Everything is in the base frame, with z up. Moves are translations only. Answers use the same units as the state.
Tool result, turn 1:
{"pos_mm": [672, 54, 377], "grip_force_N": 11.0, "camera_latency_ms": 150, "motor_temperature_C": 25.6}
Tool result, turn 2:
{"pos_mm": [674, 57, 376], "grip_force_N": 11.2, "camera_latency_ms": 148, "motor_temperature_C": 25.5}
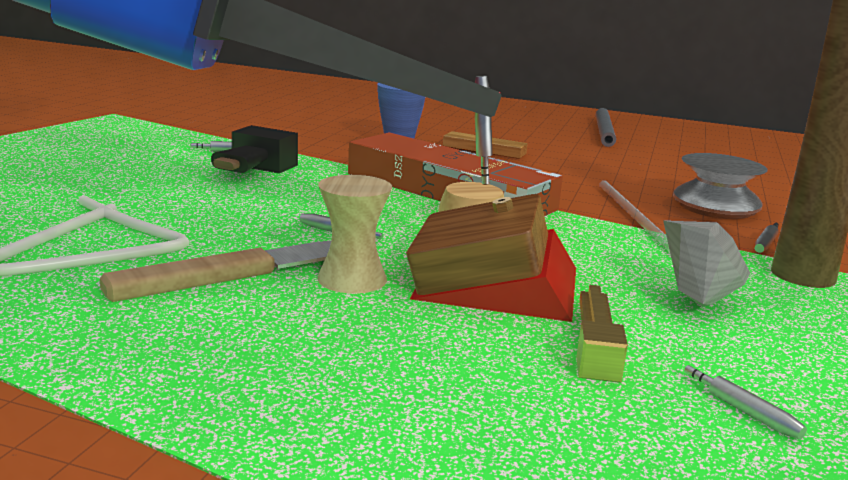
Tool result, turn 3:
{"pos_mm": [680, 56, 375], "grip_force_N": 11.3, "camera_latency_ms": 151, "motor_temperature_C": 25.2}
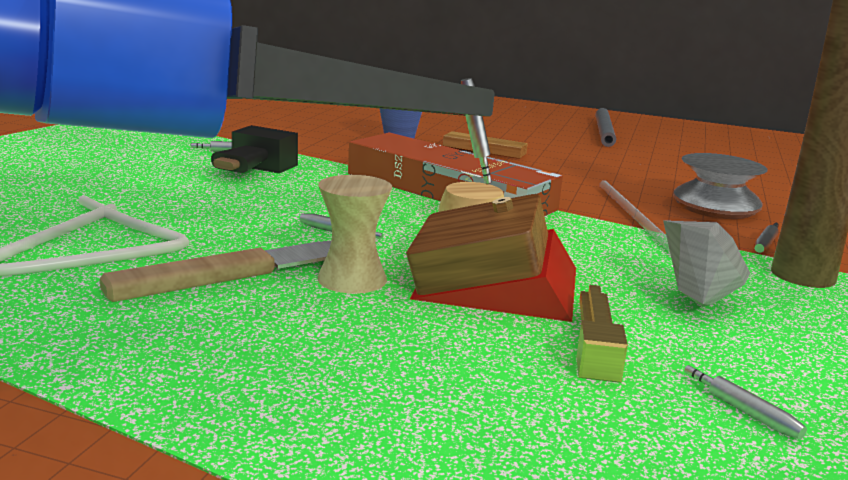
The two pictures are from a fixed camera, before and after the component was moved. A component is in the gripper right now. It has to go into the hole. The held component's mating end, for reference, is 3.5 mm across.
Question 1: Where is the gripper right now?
[680, 56, 375]
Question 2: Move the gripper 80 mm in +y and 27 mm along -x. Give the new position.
[653, 136, 375]
